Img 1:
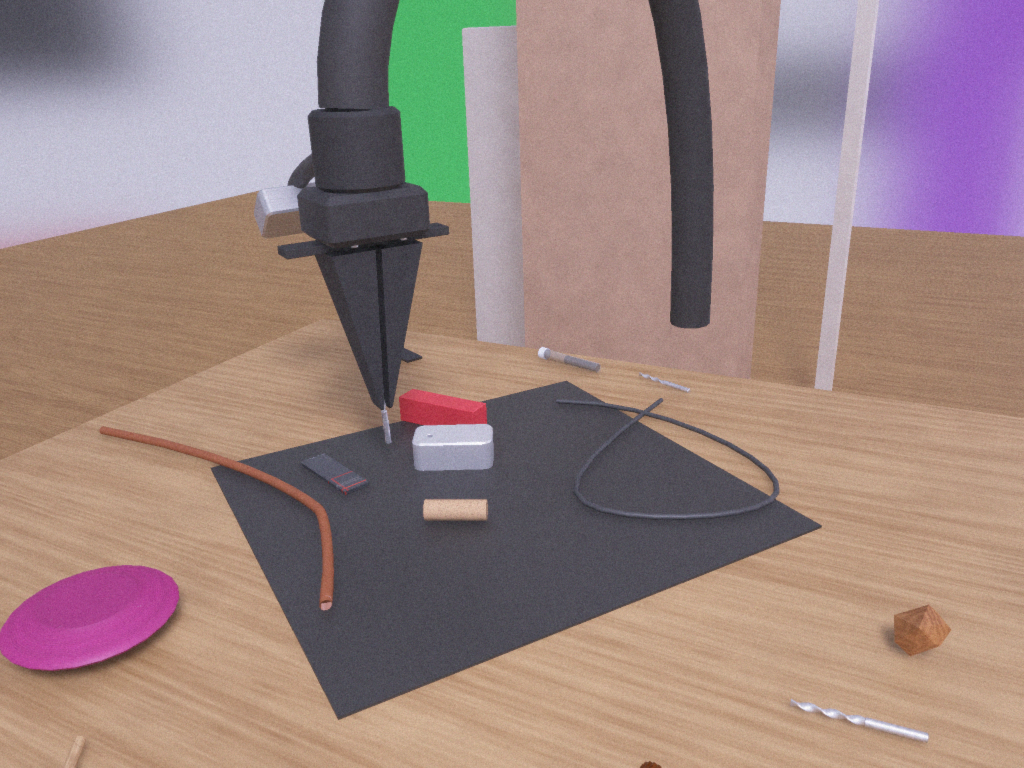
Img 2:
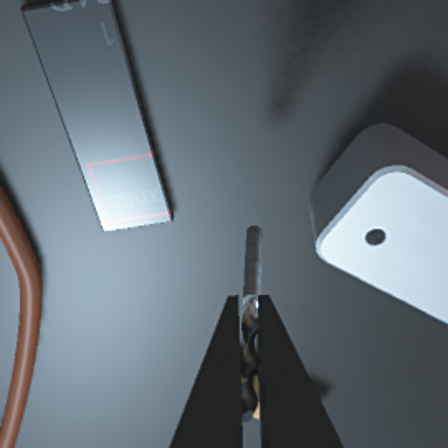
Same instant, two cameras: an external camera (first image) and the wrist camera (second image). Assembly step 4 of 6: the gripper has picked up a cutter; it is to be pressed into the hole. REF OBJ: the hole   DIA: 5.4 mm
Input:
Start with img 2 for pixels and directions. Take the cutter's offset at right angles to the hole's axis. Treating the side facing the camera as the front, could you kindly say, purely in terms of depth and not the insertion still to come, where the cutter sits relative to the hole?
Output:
In front of it

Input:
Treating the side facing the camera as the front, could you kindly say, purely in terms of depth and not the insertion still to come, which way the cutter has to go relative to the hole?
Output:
Toward the back

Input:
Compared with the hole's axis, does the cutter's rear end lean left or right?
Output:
left

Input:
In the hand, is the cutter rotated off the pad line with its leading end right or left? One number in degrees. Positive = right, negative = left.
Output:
3.3

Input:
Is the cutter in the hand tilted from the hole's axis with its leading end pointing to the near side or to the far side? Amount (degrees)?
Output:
near side, 0.6 deg
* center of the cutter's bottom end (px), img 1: (388, 442)
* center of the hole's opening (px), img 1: (429, 436)
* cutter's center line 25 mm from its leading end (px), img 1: (384, 412)
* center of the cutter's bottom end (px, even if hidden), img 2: (254, 230)
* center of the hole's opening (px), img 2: (375, 237)
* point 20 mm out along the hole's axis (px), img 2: (389, 287)
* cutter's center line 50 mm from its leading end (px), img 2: (248, 381)
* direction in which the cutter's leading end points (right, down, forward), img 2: [0.04, -0.69, 0.72]
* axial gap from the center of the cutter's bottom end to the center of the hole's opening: 1.8 mm
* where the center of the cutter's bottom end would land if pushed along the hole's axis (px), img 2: (254, 226)
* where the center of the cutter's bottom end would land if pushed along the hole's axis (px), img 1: (388, 444)
